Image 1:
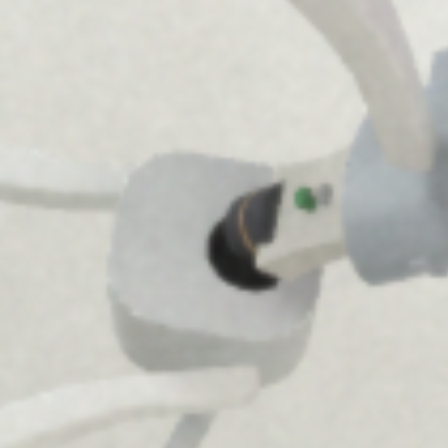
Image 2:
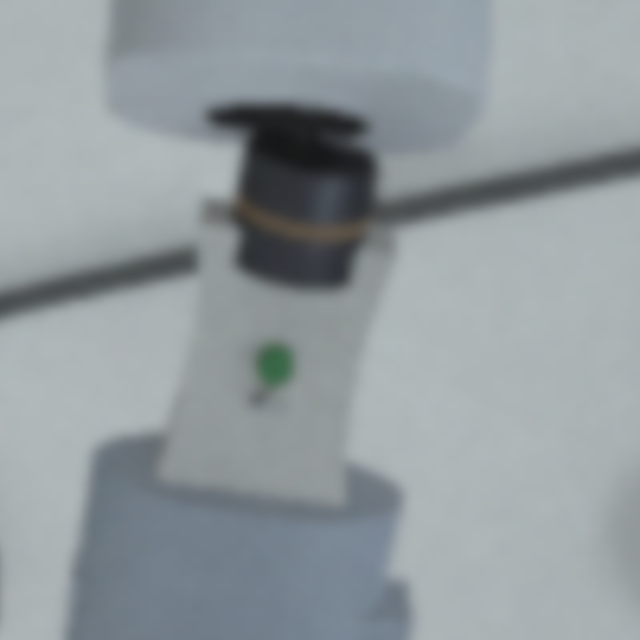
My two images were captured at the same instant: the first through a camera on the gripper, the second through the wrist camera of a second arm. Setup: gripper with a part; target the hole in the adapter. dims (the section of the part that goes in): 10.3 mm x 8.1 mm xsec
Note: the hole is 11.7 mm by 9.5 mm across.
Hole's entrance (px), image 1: x=253, y=250
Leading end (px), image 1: x=256, y=231
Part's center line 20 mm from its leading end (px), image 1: x=347, y=203
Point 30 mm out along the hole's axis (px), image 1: x=265, y=147
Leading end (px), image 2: x=313, y=150
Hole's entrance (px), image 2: x=287, y=122
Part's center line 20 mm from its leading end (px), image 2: x=267, y=390
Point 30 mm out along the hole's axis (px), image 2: x=261, y=531
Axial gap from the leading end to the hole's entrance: 0.0020 m
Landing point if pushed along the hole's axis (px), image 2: x=315, y=125
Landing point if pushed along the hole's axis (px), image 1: x=255, y=237
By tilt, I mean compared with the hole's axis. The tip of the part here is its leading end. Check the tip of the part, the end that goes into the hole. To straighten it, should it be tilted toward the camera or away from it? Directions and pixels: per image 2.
Away from it
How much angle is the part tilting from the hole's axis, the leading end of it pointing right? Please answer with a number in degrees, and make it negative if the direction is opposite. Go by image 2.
+7
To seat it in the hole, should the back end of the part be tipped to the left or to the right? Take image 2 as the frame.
right
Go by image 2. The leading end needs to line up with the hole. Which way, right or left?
Left
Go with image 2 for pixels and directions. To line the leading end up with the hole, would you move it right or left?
Left
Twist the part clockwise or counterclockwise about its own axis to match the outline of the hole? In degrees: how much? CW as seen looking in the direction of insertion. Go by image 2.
0°
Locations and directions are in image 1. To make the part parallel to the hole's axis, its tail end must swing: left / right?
Left
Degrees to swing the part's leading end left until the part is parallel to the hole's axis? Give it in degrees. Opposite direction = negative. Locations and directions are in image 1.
-32
